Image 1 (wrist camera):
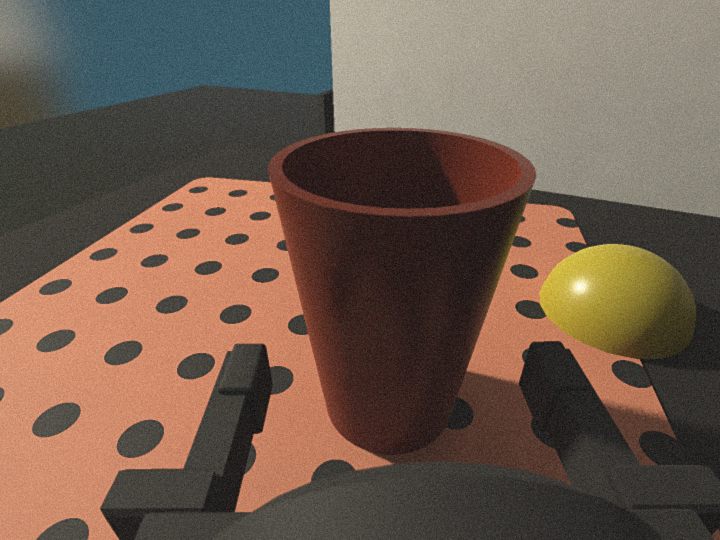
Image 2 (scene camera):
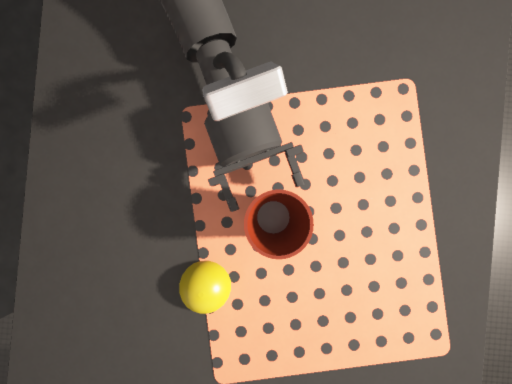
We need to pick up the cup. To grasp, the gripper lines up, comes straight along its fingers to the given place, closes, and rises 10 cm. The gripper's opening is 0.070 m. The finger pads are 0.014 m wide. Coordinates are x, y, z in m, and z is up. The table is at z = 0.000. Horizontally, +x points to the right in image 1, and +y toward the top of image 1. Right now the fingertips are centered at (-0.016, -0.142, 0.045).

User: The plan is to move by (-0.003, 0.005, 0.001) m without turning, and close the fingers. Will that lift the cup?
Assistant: No

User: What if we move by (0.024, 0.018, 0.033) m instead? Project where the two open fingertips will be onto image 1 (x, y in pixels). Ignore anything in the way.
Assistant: (356, 228) and (617, 226)

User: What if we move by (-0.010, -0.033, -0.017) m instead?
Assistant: (209, 521) and (512, 519)

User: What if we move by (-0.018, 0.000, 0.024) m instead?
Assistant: (182, 294) and (468, 292)

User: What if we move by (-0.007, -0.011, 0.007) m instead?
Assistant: (229, 377) and (516, 375)

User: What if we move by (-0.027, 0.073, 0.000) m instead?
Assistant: (236, 239) and (402, 238)

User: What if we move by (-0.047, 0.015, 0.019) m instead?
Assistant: (107, 277) and (354, 275)

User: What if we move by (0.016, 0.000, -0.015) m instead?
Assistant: (330, 400) and (567, 399)
